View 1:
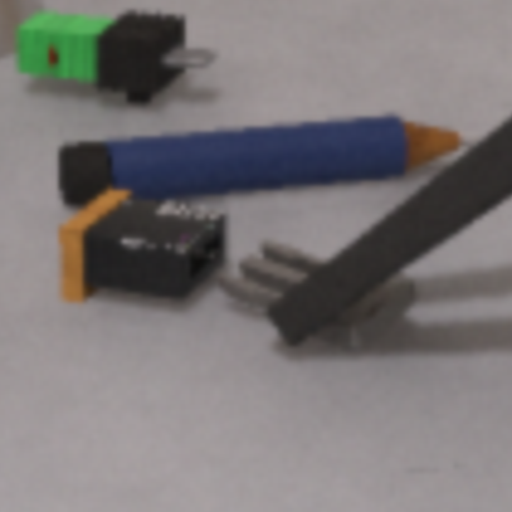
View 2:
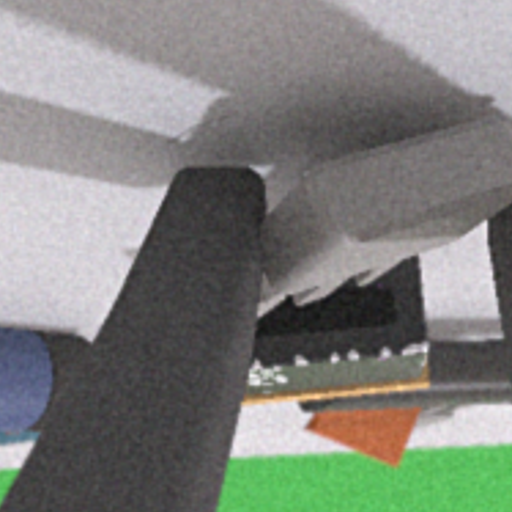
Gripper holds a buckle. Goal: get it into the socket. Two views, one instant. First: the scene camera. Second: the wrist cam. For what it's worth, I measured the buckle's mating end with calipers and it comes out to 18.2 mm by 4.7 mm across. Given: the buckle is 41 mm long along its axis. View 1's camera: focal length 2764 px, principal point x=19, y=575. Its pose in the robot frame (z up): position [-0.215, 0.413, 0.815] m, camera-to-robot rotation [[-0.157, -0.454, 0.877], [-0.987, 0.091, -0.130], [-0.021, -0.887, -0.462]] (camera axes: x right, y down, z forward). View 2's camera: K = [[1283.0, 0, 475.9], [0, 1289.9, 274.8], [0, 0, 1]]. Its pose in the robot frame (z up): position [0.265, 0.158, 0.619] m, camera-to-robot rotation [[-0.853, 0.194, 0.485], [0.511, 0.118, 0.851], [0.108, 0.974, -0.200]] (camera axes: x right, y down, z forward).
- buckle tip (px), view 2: x=302, y=283
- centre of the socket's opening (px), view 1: x=205, y=255
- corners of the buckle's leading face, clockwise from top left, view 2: x=230, y=284, x=357, y=245, x=371, y=282, x=244, y=323
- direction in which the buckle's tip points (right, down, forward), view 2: [-0.40, 0.24, 0.89]
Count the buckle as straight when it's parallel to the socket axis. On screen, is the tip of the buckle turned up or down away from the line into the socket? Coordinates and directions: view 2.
down
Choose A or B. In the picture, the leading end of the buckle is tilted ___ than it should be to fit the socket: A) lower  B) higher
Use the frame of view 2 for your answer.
A
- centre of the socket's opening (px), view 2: x=318, y=310
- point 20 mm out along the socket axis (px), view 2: x=310, y=277
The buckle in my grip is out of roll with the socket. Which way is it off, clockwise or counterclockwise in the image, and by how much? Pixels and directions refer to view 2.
Counterclockwise, by 16°.
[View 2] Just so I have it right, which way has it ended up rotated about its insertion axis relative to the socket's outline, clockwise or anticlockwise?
Anticlockwise
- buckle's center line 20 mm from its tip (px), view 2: x=355, y=238
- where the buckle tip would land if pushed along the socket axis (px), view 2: x=306, y=297
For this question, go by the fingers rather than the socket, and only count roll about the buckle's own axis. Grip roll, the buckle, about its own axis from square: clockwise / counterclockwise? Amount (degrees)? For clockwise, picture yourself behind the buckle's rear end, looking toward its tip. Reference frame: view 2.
21° counterclockwise
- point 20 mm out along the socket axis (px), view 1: x=288, y=268
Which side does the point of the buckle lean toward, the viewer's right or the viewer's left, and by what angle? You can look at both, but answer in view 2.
The viewer's left, 19°
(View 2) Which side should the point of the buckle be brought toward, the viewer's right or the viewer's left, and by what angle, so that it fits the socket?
The viewer's right, 19°
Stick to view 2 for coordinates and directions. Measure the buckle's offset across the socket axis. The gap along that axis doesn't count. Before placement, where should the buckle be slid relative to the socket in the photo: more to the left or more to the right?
It should be slid more to the right.
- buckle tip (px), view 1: x=243, y=266
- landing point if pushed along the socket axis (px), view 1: x=207, y=261
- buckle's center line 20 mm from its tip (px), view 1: x=311, y=289
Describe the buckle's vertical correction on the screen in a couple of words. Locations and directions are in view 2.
Move it down
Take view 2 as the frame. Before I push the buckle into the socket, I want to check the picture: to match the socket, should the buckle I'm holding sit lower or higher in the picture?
lower
